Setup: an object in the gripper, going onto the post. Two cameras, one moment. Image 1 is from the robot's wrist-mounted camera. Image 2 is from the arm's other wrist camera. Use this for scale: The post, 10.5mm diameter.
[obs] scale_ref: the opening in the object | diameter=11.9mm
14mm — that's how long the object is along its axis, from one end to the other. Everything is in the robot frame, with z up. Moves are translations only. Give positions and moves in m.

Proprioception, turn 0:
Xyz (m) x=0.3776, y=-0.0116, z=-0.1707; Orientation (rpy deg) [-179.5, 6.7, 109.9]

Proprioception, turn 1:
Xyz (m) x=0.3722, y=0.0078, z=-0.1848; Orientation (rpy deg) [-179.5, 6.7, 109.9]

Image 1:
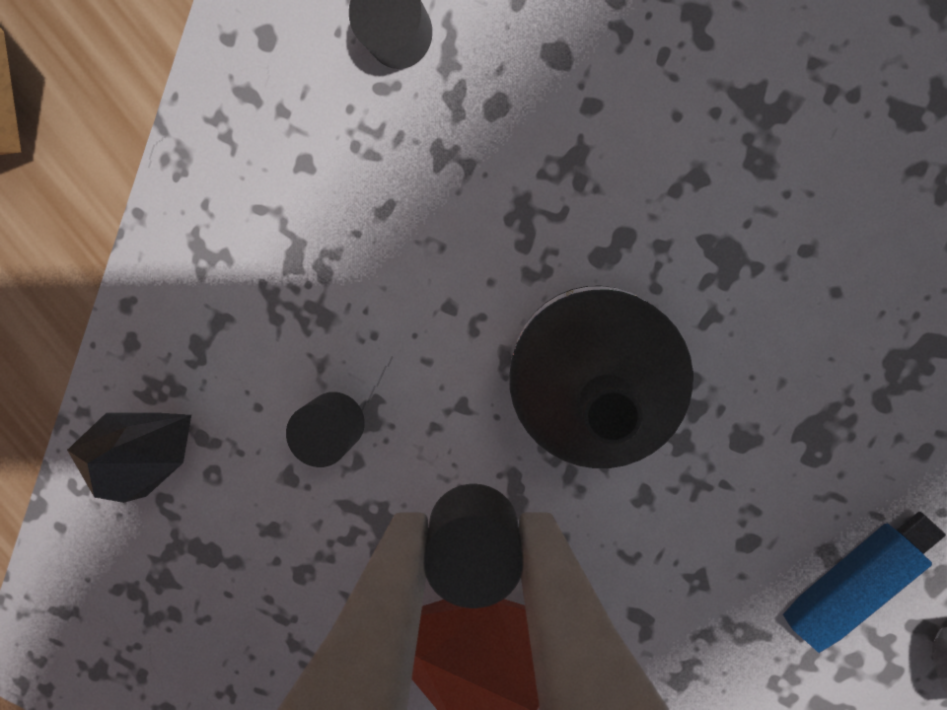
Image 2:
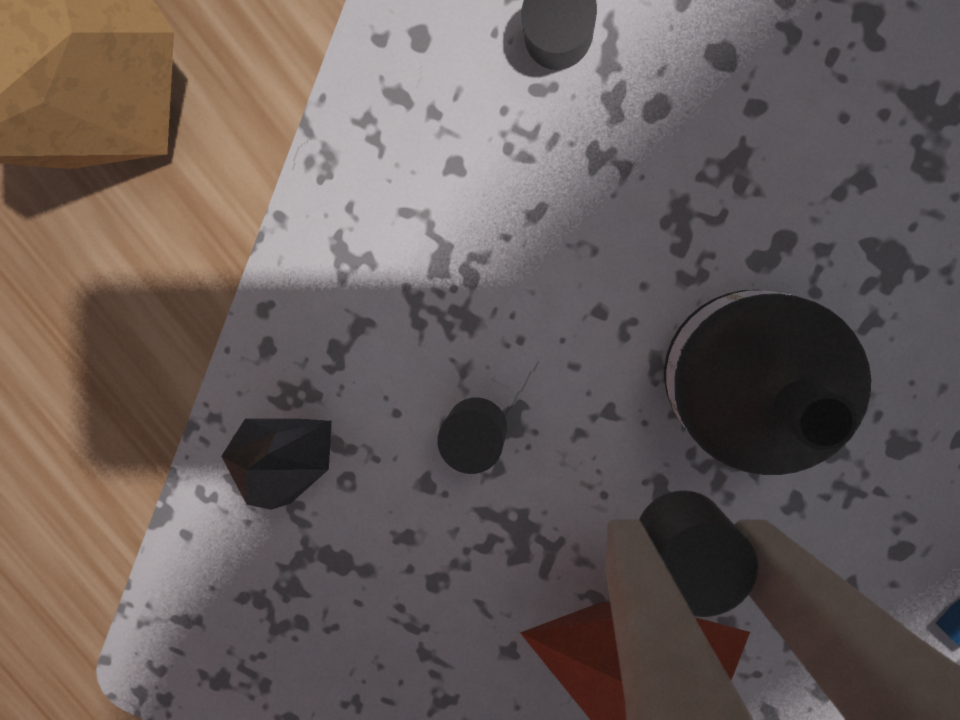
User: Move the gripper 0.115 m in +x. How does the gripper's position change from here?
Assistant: x=0.1150, y=0.0000, z=0.0000
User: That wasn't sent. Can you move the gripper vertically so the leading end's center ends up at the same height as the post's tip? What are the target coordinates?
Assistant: x=0.3722, y=0.0078, z=-0.1885
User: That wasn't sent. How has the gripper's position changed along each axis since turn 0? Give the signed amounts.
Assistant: x=-0.0054, y=0.0194, z=-0.0141
